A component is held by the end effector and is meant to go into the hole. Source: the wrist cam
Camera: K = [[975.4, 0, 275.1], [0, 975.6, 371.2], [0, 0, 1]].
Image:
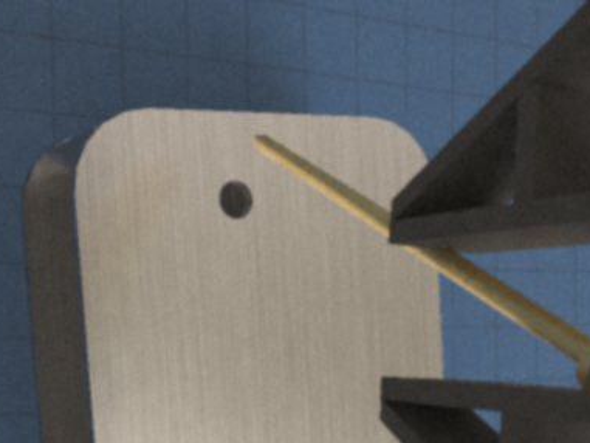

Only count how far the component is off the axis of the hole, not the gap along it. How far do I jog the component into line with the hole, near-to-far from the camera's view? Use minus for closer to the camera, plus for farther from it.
+2 mm
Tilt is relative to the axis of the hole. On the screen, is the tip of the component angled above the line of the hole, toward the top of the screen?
Yes
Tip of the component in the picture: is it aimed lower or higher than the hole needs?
higher
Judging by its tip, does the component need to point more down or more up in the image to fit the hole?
down
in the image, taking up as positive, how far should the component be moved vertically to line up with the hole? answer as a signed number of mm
-6 mm
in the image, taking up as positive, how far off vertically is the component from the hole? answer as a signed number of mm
+6 mm
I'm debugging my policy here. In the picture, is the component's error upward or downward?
Upward
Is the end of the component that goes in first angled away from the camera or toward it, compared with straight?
away
